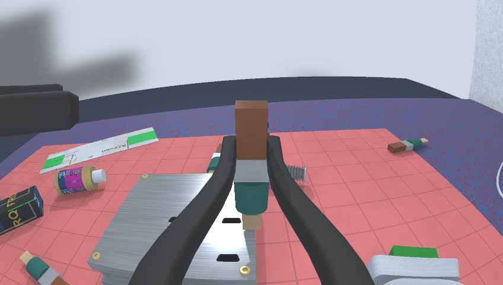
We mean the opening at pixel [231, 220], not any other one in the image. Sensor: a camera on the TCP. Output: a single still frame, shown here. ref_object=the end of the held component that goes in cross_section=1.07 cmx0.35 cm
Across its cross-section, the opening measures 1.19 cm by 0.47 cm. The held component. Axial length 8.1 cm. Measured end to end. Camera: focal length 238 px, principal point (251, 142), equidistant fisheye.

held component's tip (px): (251, 227)
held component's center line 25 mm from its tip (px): (251, 201)
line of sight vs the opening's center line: 47 degrees
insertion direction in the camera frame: [0.04, 0.91, 0.42]
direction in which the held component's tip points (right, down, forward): [0.00, 0.82, 0.58]
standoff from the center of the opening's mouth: 1.1 mm
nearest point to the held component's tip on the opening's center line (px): (231, 219)
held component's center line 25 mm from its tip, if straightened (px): (249, 195)
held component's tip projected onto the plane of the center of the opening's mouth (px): (251, 228)
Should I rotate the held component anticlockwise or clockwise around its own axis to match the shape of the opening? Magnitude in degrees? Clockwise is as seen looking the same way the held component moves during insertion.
0 degrees
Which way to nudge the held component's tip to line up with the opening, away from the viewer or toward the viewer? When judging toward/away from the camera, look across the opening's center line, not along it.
away
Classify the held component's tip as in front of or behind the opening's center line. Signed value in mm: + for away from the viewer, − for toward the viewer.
-9.1
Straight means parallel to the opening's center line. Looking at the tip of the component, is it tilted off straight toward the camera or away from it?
Away
